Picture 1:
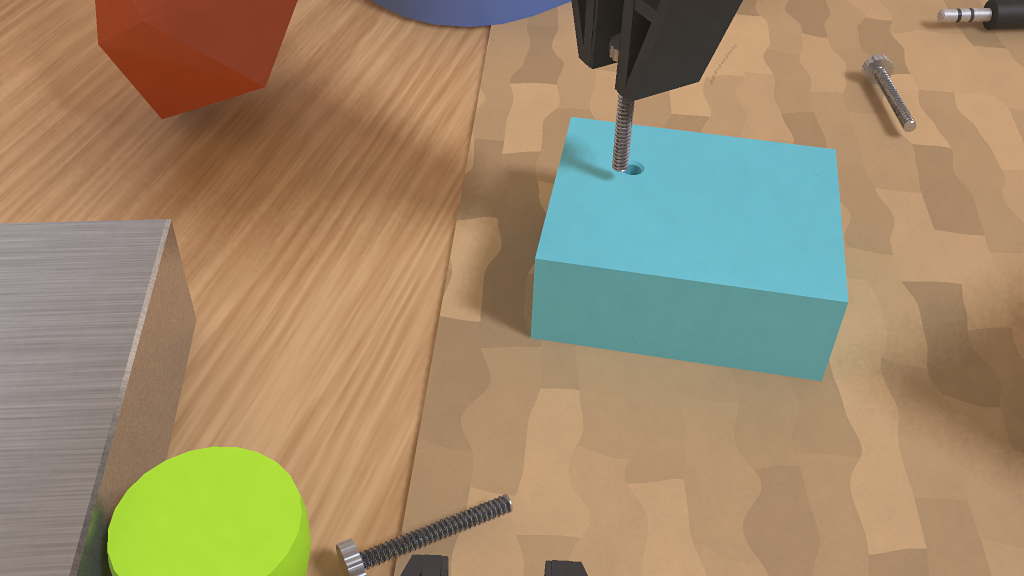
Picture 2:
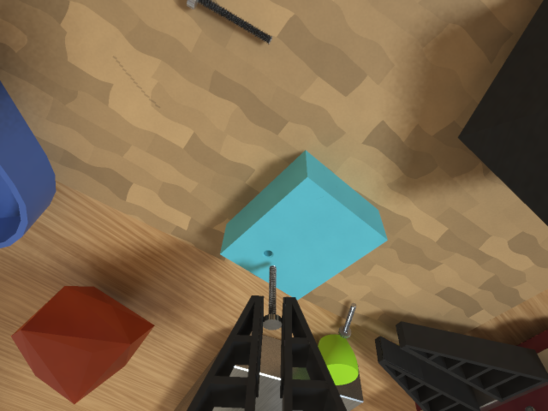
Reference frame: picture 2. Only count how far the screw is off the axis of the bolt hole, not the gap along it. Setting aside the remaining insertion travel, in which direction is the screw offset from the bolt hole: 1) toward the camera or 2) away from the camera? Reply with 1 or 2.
2

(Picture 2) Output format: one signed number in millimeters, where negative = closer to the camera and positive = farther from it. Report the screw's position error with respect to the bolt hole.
4.5

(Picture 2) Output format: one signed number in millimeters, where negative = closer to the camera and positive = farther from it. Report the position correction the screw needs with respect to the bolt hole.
-4.5

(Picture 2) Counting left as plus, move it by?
2.3 mm

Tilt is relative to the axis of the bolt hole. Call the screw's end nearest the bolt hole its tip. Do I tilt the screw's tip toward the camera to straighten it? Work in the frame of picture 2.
No.

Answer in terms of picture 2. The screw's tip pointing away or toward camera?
toward

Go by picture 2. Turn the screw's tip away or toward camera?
away

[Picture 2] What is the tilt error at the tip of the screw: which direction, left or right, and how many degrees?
Left, 2°
